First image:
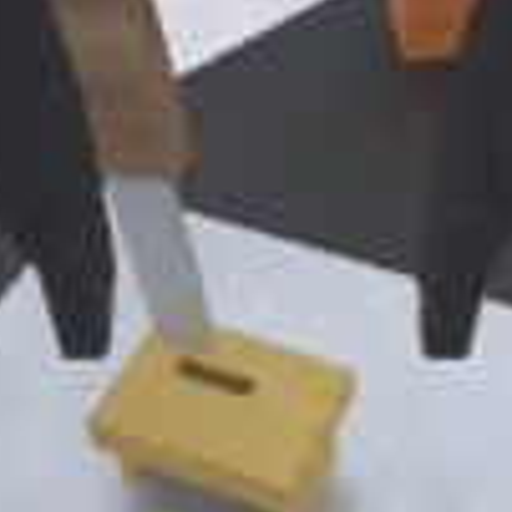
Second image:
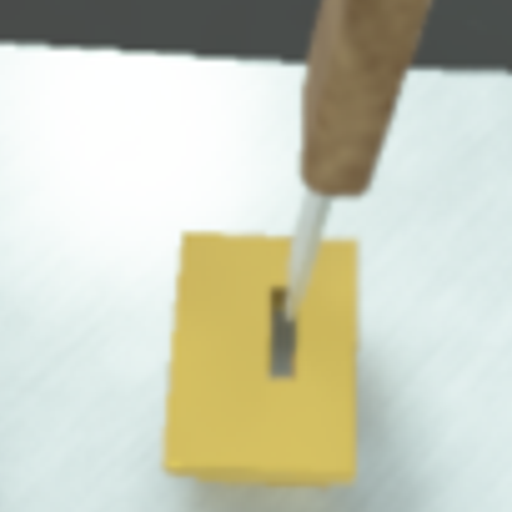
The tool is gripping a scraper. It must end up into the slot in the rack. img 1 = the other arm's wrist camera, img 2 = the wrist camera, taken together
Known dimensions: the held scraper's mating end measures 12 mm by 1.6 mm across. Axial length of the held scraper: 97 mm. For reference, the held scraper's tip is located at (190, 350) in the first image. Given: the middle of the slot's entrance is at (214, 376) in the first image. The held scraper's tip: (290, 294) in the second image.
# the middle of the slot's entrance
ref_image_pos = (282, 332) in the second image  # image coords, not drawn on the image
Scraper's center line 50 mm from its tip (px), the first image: (111, 88)
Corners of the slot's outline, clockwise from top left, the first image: (183, 356), (256, 381), (247, 397), (172, 372)
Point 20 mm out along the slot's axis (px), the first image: (204, 297)
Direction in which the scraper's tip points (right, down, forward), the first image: [0.21, 0.83, 0.52]
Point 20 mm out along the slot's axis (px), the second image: (281, 287)
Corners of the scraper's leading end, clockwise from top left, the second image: (288, 268), (293, 268), (292, 321), (286, 320)
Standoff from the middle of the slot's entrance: 3.7 mm
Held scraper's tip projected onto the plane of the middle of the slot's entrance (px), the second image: (290, 302)
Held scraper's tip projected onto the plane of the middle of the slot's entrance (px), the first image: (192, 364)

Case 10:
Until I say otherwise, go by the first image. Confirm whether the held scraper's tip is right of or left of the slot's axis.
Left

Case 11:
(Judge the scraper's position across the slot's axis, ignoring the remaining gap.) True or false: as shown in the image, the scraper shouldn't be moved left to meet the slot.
True

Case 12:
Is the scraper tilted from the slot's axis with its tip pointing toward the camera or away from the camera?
Toward

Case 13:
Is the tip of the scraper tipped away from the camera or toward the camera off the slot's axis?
Toward

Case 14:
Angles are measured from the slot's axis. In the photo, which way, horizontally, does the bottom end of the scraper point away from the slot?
Right

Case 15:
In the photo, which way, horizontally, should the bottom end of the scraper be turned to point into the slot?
Left

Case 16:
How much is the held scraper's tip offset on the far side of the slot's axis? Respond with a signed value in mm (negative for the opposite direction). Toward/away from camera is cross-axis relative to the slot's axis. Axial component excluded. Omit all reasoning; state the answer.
3.4

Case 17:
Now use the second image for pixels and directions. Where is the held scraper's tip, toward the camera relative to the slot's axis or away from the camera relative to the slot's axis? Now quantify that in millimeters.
Away, 4.8 mm

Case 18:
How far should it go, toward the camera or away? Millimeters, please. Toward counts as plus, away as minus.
+4.8 mm
